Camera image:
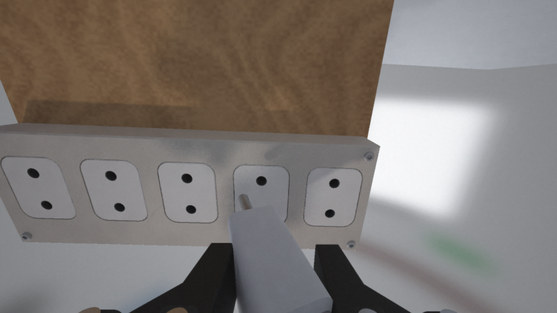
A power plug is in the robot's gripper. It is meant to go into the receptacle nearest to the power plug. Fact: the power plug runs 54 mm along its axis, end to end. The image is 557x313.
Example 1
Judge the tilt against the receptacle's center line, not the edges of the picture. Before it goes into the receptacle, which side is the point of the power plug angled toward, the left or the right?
It's angled toward the left.
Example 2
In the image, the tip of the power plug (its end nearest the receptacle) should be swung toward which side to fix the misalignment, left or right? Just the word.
right
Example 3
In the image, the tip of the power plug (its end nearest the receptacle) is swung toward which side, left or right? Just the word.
left
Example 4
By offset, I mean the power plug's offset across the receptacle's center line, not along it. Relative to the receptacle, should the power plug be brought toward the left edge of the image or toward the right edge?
It should be brought toward the right edge.
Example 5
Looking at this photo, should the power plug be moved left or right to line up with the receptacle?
It should be moved right.
